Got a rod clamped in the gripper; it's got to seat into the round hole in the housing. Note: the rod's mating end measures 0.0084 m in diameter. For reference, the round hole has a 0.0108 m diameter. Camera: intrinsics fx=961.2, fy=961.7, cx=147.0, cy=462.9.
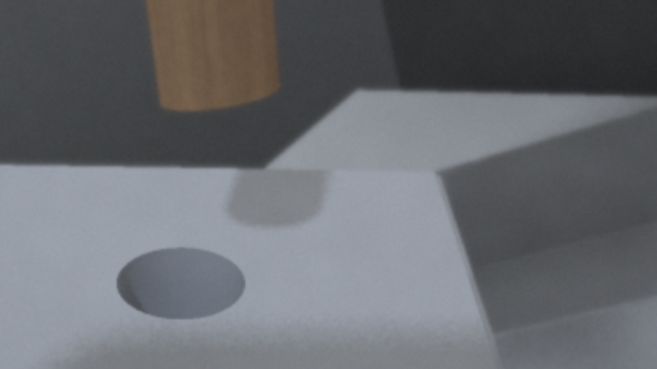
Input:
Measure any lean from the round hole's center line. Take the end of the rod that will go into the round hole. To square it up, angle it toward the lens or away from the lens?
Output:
Away from the lens
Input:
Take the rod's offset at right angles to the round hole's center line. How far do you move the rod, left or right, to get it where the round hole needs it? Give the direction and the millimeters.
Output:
2.6 mm left
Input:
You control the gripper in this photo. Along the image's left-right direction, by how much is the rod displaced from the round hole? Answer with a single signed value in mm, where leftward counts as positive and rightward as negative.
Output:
-2.6 mm
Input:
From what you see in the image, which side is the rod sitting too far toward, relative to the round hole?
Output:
The right
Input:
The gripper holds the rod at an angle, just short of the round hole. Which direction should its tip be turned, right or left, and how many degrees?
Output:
Left, 8.3 degrees
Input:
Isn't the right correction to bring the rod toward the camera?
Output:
No
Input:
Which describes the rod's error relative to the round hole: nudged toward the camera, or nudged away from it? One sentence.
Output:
It's nudged toward the camera.
